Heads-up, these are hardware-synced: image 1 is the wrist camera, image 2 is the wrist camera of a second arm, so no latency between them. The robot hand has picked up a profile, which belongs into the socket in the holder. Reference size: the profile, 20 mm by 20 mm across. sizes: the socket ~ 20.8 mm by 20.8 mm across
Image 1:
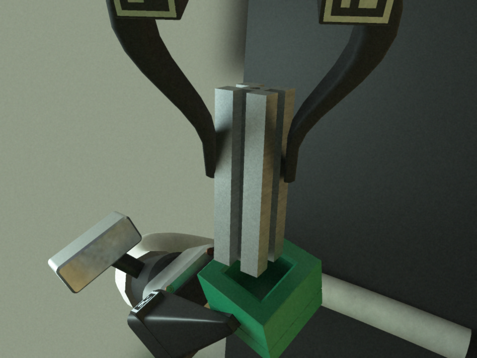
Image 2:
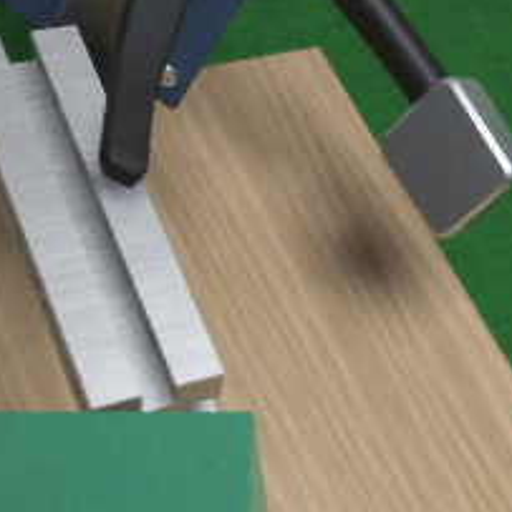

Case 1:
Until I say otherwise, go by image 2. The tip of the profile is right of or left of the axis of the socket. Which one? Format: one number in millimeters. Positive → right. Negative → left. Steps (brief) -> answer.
Tip at (158, 421), socket at (144, 472)
Gap along the axis ≈ 7.9 mm
Pushed straight in, it lands at (155, 466)
Its miss has a component of 10.6 px right
Scale that way ≈ 6.64 px/mm
Offset = 10.6 / 6.64 = 1.6 mm
So: 1.6

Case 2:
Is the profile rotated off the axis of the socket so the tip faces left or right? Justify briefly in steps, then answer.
Tip at (158, 421)
50 mm back along its center line: (55, 164)
If it were straight, that would be at (178, 175)
The difference has a component of 122.6 px left
At about 6.04 px/mm, that's 122.6 / 6.04 = 20.3 mm
Its rear end leans asin(20.3 / 50) = 24° that way, so its tip points right
So: Right

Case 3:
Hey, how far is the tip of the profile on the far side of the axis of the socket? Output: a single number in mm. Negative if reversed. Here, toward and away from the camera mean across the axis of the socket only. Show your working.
Image 2: tip at (158, 421), socket at (144, 472)
Image 1: tip at (248, 256), socket at (258, 267)
Let g be the gap along the axis, d the offset away from image 2's camera, and s the offset to the right in image 2
s ≈ 1.6 mm
In image 2 it looks 8.2 mm out along the axis: 0.89 g - 0.45 d = 8.2
In image 1 it looks -2.9 mm across the axis (right is positive): 0.79 d - 0.62 s = -2.9
Solving: g = 8.0 mm, d = -2.4 mm
So: -2.4

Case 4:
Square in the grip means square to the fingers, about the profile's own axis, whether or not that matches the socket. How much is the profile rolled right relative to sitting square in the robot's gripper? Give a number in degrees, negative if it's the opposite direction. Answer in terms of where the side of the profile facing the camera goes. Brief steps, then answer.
Across its tip, its midline runs from (96, 439) to (218, 404)
Square in the fingers, that would run from (102, 423) to (209, 420)
So it's rolled about 28° left
So: -28

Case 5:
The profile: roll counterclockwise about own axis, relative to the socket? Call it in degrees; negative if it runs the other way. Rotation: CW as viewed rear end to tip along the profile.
11

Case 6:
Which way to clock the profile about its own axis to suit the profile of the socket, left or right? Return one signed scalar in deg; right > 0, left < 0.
-11

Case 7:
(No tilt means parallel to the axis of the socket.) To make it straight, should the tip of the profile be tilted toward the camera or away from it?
The tip should be tilted 3° toward the camera.

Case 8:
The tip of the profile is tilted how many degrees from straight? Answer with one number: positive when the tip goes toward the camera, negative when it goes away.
-3°
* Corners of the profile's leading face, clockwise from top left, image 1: (213, 259), (241, 239), (282, 254), (257, 277)
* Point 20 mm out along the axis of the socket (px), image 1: (252, 237)
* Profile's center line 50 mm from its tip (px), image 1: (253, 136)
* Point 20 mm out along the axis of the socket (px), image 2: (153, 363)
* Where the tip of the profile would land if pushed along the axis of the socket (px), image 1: (251, 268)

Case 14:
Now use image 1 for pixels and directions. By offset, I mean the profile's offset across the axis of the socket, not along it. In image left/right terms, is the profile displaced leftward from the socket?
Yes
